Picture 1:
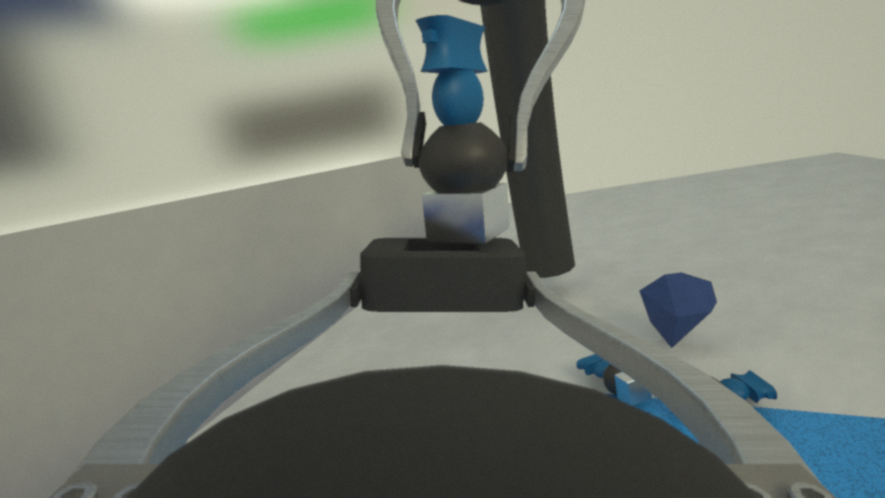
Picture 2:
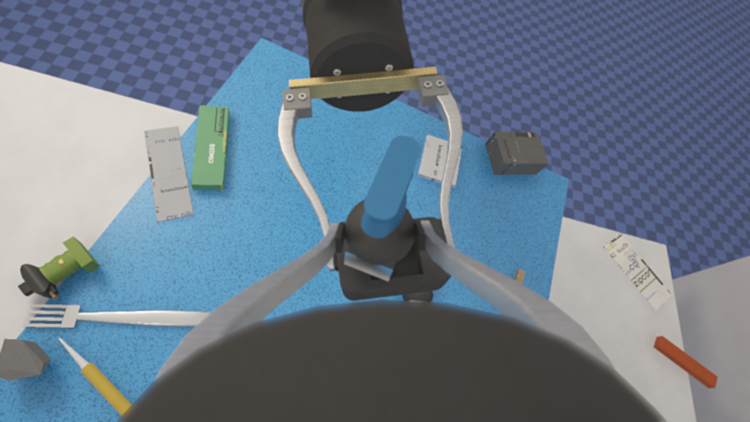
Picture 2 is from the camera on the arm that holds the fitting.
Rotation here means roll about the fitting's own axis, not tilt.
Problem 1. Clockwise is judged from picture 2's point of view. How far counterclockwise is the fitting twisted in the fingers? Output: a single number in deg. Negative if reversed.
-21

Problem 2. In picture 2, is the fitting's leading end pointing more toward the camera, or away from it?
Away

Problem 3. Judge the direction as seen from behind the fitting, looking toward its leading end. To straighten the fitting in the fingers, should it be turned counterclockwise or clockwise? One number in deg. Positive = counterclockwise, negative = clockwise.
21

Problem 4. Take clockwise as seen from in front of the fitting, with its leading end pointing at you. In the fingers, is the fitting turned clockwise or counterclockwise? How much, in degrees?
Counterclockwise, 21°

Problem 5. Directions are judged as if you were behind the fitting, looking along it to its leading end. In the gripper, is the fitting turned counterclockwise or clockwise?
Clockwise
